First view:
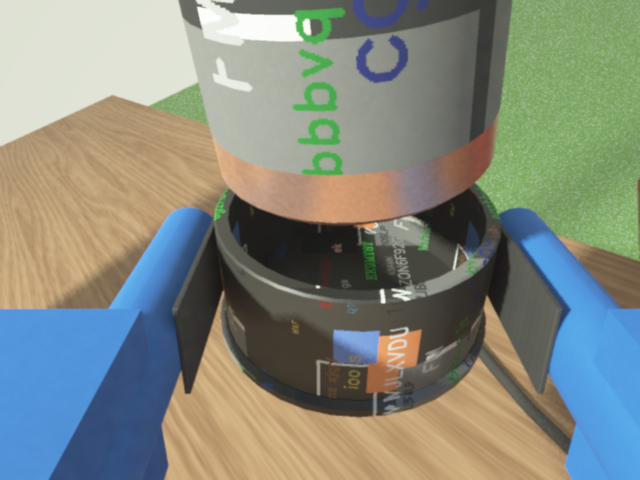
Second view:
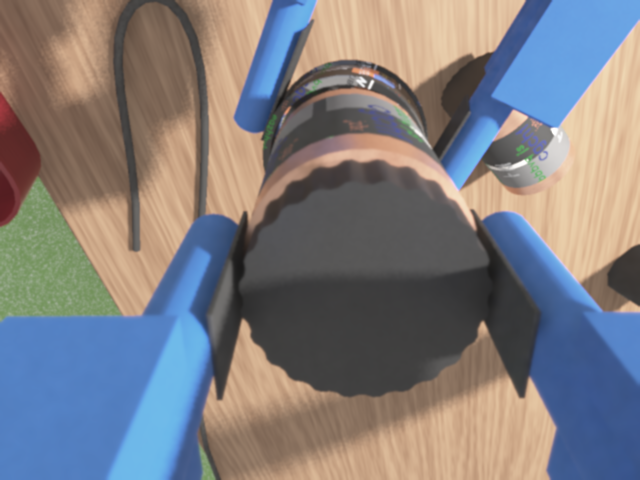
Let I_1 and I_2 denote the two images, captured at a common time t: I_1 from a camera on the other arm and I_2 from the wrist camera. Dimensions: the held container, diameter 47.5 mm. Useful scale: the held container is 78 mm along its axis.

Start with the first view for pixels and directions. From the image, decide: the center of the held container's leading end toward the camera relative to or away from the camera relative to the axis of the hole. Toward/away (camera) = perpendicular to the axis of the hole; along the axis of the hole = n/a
Toward
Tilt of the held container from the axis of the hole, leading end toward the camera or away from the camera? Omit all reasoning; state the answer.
Away
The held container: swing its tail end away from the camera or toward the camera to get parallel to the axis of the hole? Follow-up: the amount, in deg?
Away, 3.0°
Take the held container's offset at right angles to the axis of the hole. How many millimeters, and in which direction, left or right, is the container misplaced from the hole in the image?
0.7 mm, left
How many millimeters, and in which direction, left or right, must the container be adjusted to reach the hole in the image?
0.7 mm, right
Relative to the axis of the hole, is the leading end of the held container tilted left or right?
Right
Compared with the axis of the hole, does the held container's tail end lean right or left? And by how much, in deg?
Left, 5.3°
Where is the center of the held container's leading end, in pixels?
(354, 151)
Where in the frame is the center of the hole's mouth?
(356, 206)
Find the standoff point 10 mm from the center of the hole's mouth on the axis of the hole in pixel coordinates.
(357, 161)
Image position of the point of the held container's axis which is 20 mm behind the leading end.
(347, 38)
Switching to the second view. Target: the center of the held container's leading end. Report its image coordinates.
(348, 165)
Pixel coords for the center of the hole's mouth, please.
(343, 161)
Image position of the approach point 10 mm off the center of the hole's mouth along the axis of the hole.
(341, 170)
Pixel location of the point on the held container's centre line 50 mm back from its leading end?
(356, 234)
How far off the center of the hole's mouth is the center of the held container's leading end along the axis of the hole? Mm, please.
13.9 mm
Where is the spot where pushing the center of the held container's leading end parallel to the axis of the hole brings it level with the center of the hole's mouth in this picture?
(351, 152)
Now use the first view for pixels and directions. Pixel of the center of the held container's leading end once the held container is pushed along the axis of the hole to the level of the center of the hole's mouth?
(352, 217)
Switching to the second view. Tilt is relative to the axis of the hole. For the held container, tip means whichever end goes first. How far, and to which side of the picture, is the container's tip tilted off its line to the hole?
5.9° to the left
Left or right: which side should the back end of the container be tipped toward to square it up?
Left
